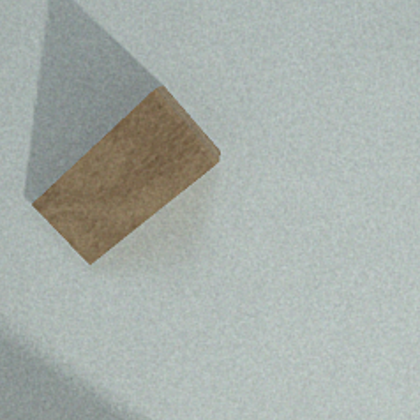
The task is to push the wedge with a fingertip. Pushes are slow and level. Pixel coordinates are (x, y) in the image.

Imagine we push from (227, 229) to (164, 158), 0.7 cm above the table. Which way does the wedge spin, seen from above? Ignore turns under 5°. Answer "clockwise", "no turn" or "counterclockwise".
counterclockwise
